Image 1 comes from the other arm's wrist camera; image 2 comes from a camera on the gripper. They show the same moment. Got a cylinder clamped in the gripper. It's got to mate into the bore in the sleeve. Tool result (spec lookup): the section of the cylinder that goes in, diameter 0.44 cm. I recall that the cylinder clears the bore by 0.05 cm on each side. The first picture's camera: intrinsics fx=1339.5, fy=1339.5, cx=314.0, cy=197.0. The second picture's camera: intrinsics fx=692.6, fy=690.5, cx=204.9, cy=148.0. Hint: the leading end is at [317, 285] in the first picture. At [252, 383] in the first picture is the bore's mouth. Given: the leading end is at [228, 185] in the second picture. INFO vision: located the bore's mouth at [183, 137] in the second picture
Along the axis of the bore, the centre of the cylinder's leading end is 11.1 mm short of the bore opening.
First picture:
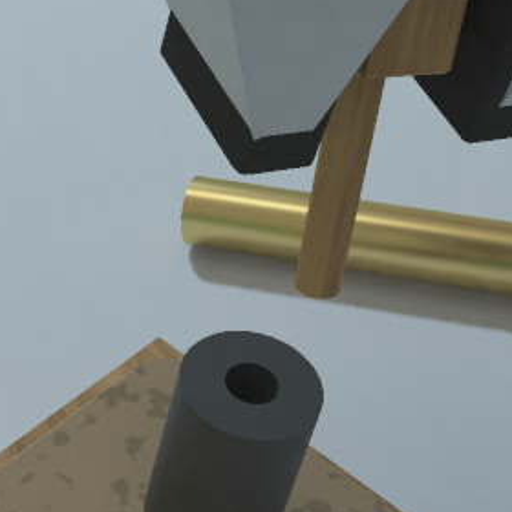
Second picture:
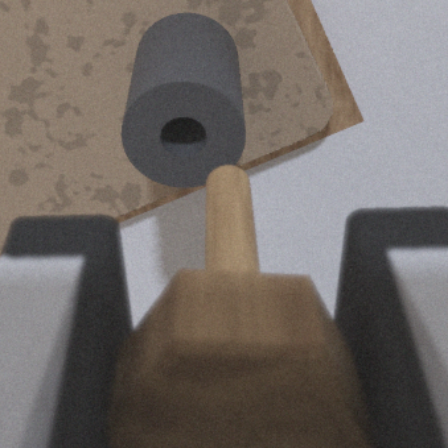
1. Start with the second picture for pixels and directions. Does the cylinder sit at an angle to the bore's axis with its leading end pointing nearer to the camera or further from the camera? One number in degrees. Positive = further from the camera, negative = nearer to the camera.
8.5

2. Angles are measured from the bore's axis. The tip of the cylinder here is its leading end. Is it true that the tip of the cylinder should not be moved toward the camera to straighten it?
No

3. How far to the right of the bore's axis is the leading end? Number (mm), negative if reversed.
5

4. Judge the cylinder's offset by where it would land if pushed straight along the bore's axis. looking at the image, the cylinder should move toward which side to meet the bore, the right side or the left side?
the left side

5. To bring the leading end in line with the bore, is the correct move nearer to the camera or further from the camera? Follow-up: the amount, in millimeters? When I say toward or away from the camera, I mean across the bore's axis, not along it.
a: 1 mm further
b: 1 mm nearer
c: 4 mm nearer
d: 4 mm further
a

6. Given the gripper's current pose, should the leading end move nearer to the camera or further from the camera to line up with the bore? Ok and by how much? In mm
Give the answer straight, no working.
1 mm further
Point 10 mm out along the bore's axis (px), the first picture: [275, 309]
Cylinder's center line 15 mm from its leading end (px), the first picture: [345, 147]
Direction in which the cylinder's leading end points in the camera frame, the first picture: [-0.16, 0.85, 0.50]
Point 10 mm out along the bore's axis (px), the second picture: [181, 187]
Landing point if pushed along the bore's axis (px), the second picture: [225, 129]
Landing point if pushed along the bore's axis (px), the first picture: [289, 366]

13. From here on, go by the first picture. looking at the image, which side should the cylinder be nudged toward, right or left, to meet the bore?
left

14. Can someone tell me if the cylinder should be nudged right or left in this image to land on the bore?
It should be nudged left.
